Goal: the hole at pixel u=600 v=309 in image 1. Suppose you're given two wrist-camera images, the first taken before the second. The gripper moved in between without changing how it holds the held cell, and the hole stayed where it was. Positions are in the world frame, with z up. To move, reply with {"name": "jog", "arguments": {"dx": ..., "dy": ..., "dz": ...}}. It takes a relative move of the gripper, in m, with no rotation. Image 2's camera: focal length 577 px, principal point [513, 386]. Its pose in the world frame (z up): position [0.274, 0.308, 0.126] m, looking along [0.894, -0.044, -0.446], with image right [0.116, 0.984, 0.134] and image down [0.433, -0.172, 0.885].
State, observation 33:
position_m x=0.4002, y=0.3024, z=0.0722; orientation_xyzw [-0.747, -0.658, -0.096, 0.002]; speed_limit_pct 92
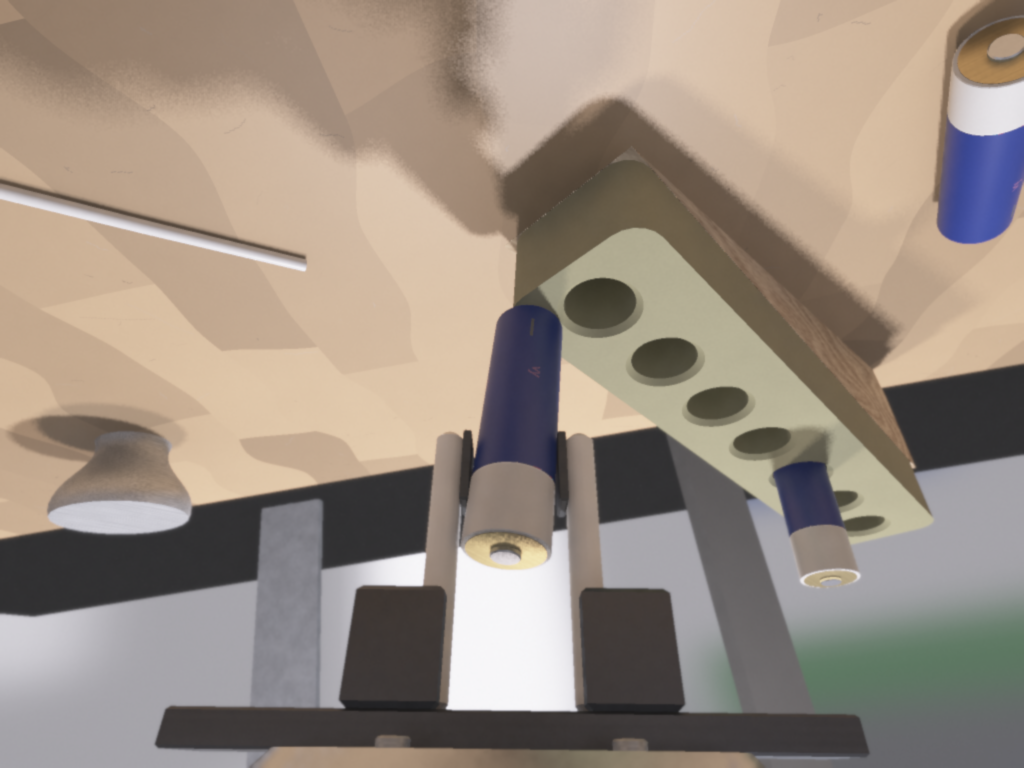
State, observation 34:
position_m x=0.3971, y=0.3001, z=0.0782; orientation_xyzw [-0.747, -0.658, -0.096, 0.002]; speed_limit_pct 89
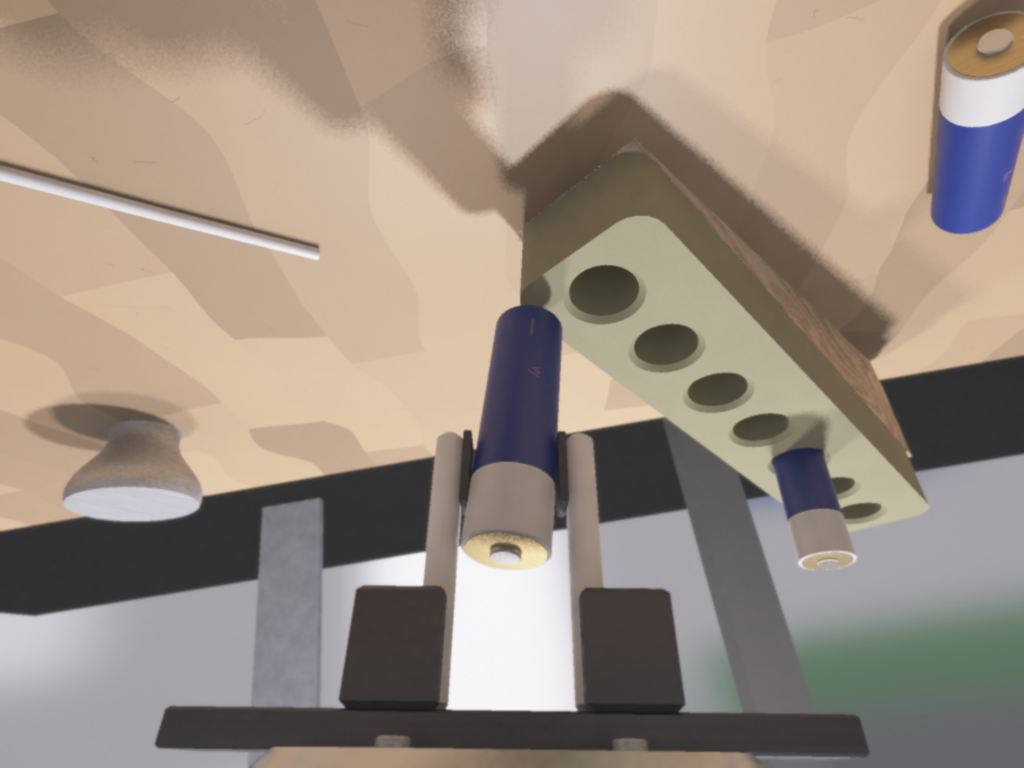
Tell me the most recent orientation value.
[-0.747, -0.658, -0.096, 0.002]
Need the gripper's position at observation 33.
x=0.4002, y=0.3024, z=0.0722
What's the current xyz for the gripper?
x=0.3971, y=0.3001, z=0.0782
